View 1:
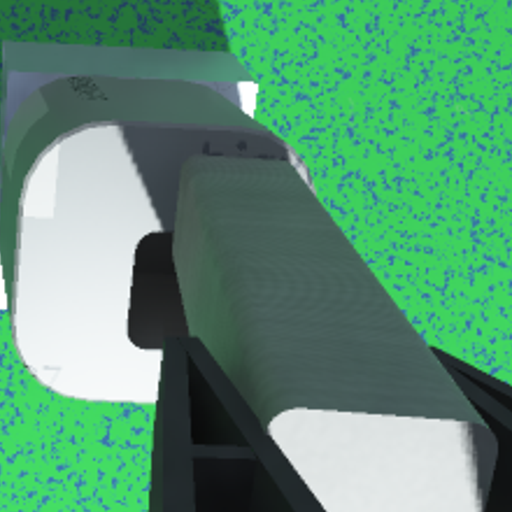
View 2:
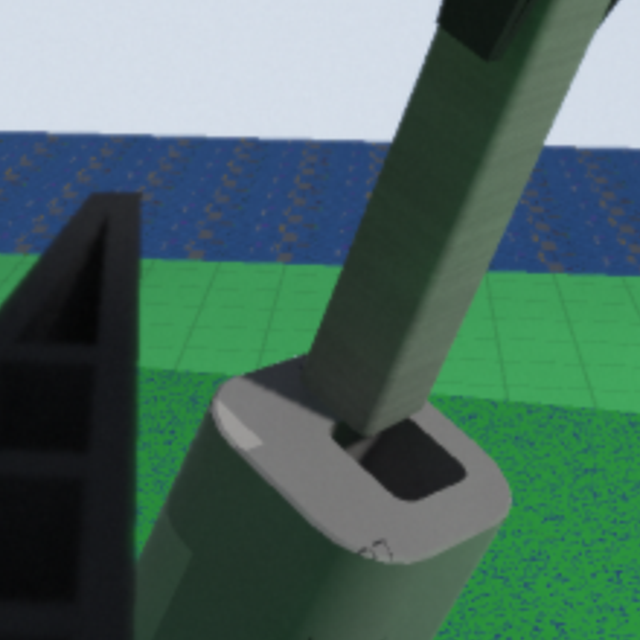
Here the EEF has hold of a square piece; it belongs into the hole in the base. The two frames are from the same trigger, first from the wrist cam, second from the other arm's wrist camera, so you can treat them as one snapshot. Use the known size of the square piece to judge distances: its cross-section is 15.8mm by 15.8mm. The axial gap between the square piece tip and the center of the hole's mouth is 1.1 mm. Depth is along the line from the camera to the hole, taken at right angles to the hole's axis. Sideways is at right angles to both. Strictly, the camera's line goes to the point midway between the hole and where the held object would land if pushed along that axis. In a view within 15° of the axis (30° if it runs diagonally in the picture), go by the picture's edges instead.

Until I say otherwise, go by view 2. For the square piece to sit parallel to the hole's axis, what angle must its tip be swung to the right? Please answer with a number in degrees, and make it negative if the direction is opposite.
-3

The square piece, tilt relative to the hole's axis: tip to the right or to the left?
Right

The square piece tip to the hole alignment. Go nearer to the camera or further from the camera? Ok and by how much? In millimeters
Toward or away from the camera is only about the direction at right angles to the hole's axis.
Nearer, 9 mm

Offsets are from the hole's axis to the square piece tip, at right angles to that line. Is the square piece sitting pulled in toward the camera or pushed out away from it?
Pushed out away from the camera, 9 mm.

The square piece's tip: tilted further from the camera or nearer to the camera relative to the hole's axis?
Further

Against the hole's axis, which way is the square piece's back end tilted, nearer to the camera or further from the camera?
Nearer

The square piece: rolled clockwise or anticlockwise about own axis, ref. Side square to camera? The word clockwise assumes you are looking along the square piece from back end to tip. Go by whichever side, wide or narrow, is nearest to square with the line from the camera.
Clockwise
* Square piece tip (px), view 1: x=233, y=213
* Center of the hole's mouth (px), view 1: x=192, y=293
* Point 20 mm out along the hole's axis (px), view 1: x=220, y=339
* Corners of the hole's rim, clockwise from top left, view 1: x=137, y=229, x=262, y=235, x=245, y=354, x=124, y=348
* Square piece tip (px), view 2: x=361, y=391
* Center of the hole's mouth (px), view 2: x=398, y=452
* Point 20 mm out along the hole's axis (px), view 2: x=452, y=353
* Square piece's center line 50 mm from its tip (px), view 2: x=471, y=134
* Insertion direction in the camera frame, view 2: [-0.33, 0.78, 0.53]
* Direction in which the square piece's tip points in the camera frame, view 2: [-0.24, 0.76, 0.61]
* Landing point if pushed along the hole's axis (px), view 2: x=359, y=396
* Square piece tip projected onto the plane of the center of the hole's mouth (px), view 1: x=231, y=211
